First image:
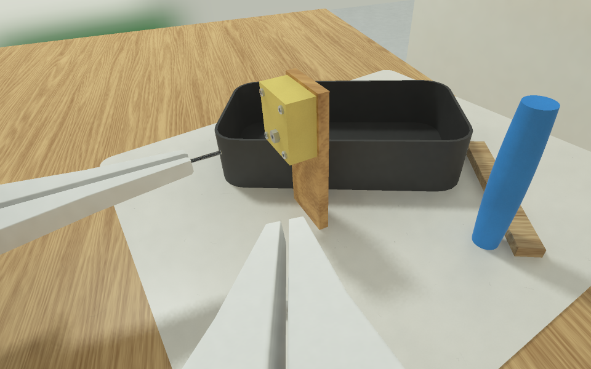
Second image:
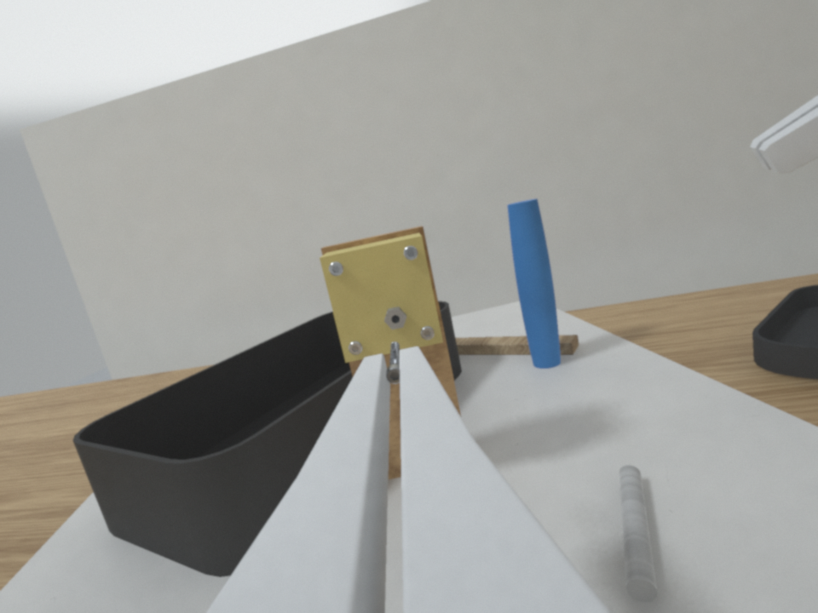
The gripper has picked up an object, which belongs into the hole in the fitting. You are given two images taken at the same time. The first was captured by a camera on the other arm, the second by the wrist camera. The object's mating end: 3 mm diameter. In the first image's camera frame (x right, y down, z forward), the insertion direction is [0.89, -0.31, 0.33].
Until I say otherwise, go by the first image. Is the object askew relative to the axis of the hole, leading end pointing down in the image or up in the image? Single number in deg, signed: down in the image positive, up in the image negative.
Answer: 0
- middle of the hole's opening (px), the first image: (272, 137)
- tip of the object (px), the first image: (221, 152)
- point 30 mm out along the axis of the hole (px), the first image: (229, 149)
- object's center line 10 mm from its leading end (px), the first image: (205, 156)
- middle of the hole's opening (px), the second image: (395, 319)
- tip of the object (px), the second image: (395, 345)
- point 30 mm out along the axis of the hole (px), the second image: (395, 340)
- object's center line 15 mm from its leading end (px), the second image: (395, 361)
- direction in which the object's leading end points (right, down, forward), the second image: [-0.02, -0.21, 0.98]
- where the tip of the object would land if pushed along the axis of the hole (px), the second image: (395, 319)
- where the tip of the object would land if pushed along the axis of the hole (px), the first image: (272, 136)
